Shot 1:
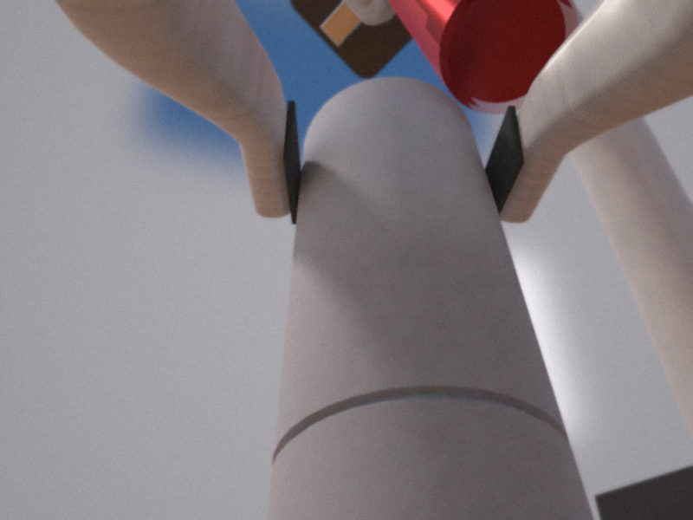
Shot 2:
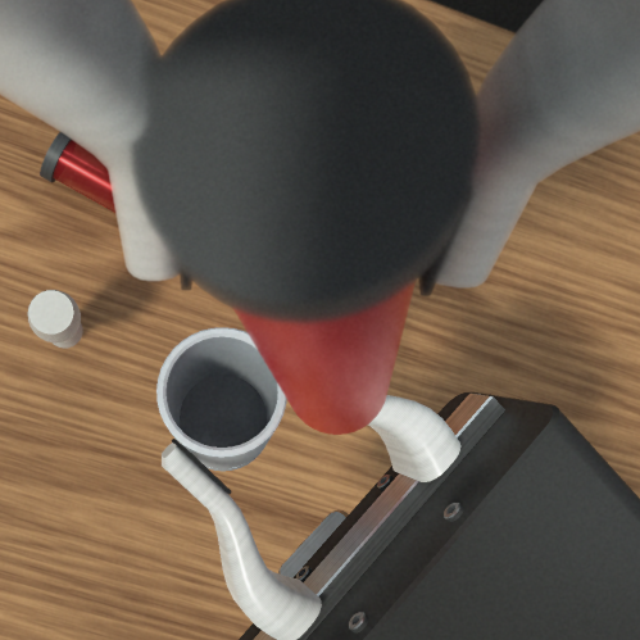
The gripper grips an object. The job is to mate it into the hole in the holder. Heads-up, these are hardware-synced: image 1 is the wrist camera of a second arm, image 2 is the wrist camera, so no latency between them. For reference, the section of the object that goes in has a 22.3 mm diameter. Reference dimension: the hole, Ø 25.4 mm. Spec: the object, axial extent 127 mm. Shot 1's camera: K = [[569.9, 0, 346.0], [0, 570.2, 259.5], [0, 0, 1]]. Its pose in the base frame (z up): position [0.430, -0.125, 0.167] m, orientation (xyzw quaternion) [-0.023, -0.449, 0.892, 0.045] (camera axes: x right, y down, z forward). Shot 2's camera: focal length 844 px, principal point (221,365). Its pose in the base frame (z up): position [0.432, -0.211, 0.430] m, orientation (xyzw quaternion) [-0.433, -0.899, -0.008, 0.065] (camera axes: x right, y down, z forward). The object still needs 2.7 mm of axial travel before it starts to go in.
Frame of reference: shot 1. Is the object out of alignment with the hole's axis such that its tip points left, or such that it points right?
Right
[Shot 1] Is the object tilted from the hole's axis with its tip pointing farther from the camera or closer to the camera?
Closer
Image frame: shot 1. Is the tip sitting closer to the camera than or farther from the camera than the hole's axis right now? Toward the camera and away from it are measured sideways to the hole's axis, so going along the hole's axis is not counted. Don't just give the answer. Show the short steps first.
Tip at (510,49), hole at (388,156)
Gap along the axis ≈ 2.7 mm
Pushed straight in, it lands at (514,56)
Its miss has a component of 57.0 px closer to the camera
Scale that way ≈ 5.4 px/mm
Offset = 57.0 / 5.4 = 10.6 mm
So: Closer
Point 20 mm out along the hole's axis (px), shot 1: (382,101)
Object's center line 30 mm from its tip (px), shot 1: (461,4)
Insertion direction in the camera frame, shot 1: [0.00, 0.68, -0.73]
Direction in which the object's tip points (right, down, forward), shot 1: [0.10, 0.59, -0.80]
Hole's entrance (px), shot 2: (222,391)
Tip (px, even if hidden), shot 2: (336,385)
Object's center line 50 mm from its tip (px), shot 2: (330,339)
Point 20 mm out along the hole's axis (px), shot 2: (221,377)
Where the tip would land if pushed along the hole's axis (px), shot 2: (335,387)
